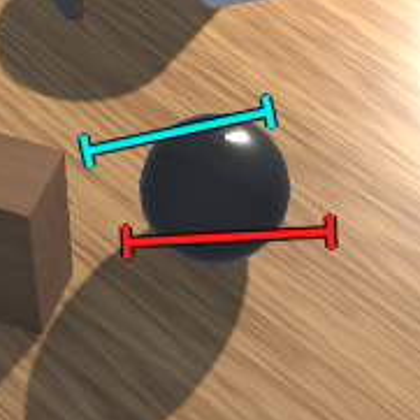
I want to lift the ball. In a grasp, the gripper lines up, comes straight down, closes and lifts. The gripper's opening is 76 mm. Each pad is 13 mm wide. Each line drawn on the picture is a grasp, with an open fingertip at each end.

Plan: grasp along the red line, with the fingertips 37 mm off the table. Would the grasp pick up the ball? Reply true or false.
false
